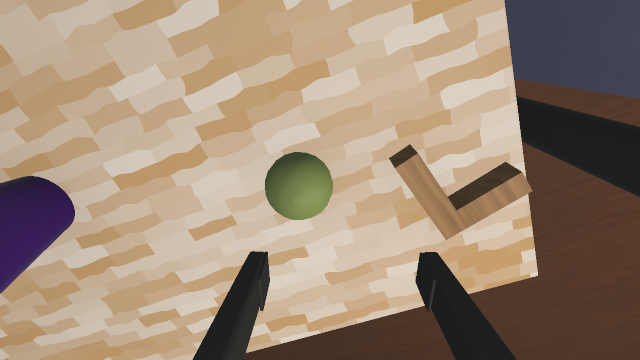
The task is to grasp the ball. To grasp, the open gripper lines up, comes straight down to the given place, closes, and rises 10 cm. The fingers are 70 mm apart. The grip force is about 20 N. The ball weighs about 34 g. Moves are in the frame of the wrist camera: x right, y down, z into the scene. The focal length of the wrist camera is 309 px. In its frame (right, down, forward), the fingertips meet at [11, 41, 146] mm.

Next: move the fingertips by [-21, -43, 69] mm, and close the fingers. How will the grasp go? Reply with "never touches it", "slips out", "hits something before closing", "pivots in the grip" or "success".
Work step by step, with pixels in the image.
Open fingertips: [255, 177] and [356, 177]
Their height above the table: 24 mm
Way in: clear.
The fingers overlap it by 23 mm from their tips.
Width at the pads: 47 mm
Once gripped, the pads press on it about 5° from head-on.
Weight: about 34 g
Center of mass: [299, 185], 7 mm horizontally from the middle of where it's gripped
The pads can hold that.
Answer: success

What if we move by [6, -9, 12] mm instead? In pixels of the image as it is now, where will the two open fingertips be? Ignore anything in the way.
[283, 241] and [420, 242]

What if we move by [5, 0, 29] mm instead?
[286, 252] and [410, 252]

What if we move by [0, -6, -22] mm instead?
[260, 265] and [434, 266]

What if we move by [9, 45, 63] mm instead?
[297, 306] and [401, 307]
